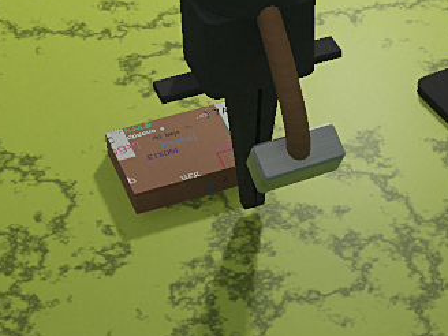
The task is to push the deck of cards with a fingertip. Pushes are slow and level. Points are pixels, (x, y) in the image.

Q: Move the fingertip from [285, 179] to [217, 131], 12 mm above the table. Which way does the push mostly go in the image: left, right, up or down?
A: left

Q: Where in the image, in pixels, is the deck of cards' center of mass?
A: [185, 155]

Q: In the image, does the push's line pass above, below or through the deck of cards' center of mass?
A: Above it

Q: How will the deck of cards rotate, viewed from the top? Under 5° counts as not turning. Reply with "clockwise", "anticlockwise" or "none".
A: anticlockwise
